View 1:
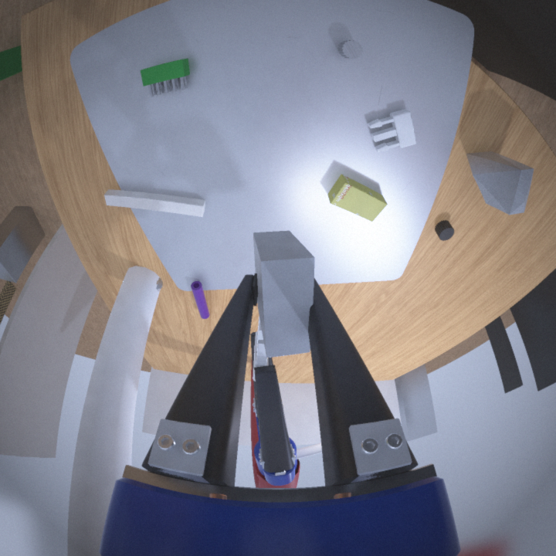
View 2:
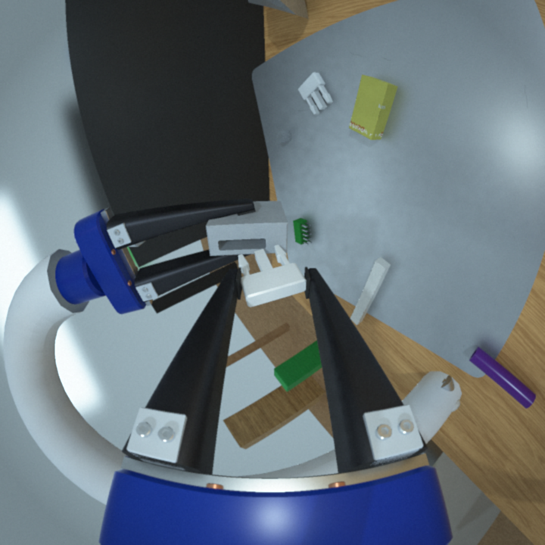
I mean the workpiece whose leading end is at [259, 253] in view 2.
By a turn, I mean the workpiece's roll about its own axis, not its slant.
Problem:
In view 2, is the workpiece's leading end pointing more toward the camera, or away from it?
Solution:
away
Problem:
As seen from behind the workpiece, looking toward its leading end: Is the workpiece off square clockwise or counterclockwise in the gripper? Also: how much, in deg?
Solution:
counterclockwise, 6 deg
